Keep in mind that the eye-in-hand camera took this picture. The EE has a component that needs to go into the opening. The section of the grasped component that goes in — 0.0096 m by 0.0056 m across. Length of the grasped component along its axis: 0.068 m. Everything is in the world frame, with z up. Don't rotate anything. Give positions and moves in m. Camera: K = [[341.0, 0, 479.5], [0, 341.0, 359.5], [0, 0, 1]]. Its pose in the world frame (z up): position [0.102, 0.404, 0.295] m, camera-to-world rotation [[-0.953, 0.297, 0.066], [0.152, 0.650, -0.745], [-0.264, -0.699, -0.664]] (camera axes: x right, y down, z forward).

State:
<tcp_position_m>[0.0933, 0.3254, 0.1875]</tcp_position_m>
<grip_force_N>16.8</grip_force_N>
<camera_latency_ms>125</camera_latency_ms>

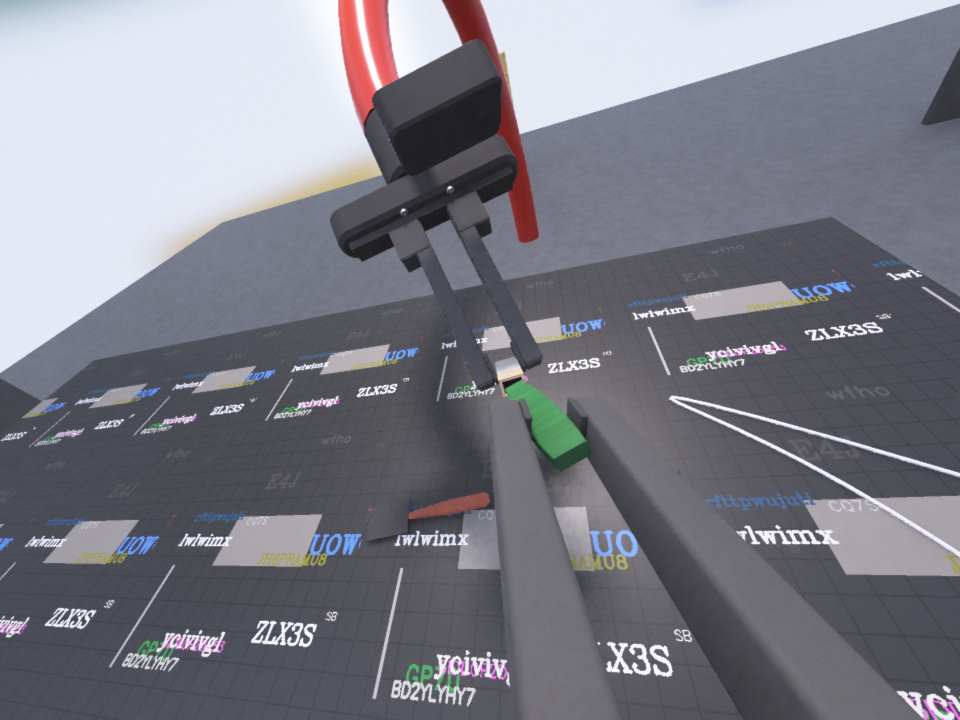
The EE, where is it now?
[0.0933, 0.3254, 0.1875]
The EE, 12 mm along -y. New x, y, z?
[0.0933, 0.3134, 0.1875]
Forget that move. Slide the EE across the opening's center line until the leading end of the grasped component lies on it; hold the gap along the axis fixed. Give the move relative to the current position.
[0.0004, 0.0009, -0.0017]
